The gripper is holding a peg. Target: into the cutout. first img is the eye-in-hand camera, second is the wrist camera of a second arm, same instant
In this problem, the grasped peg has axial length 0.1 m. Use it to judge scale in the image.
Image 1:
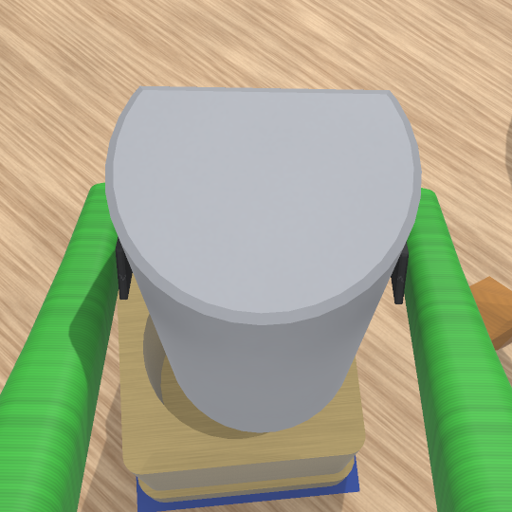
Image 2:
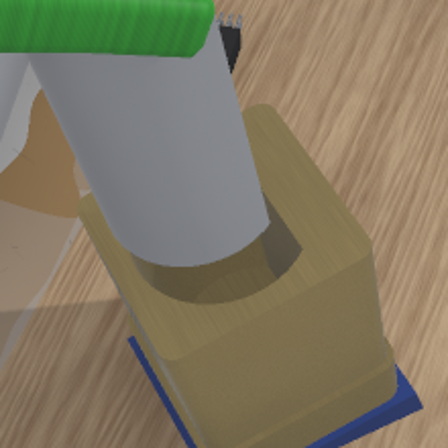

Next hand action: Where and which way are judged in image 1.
Roll the peg 6° counterclockwise, as seen from its rear end. Move the peg 0.6 cm left and 0.3 cm toward the top of the picture. Then slide it straight in.

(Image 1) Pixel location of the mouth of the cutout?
(236, 342)

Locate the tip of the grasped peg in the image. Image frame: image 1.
(260, 337)

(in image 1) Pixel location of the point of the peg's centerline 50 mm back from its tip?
(261, 274)

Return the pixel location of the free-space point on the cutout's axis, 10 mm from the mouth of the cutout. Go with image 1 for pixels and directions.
(235, 333)

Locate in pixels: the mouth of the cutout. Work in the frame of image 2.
(218, 225)

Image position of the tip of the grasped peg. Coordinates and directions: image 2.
(195, 193)

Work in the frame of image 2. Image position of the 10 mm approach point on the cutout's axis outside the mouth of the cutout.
(209, 198)

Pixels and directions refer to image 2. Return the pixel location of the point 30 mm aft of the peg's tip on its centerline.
(160, 93)

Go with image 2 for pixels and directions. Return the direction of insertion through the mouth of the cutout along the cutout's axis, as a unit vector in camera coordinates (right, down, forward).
[0.15, 0.40, 0.91]

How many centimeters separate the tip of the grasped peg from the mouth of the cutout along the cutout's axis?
2.0 cm

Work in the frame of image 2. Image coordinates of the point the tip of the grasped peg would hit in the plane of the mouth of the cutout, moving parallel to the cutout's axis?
(214, 248)

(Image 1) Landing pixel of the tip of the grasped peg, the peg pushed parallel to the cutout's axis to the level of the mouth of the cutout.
(260, 356)

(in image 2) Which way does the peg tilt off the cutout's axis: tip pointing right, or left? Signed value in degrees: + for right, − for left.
0
